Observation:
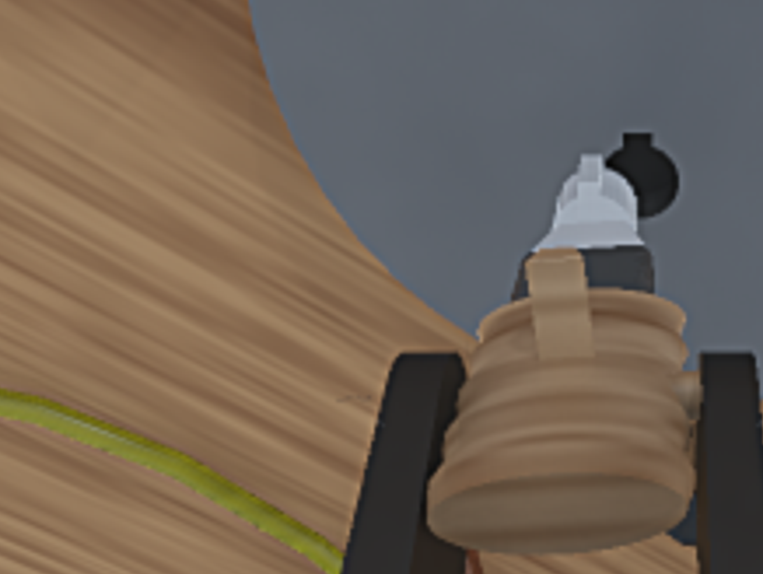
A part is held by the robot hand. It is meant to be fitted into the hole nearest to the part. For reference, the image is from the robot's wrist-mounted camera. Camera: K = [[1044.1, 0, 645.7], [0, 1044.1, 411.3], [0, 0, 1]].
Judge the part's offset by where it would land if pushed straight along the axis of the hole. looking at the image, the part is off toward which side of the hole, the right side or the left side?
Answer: the left side
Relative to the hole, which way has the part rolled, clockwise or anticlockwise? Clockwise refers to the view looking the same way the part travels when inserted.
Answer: Anticlockwise
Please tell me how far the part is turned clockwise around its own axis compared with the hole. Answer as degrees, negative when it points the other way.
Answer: -4
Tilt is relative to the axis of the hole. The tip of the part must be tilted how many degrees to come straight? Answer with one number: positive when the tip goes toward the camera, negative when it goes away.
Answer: +8°
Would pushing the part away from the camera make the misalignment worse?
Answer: No
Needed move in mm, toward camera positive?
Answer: -2.0 mm
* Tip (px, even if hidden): (597, 204)
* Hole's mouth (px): (638, 182)
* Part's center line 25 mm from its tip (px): (587, 280)
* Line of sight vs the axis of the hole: 25°
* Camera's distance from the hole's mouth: 14.9 cm
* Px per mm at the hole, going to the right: 7.2
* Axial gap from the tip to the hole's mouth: 11.7 mm
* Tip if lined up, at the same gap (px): (637, 221)
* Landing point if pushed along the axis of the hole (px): (601, 166)
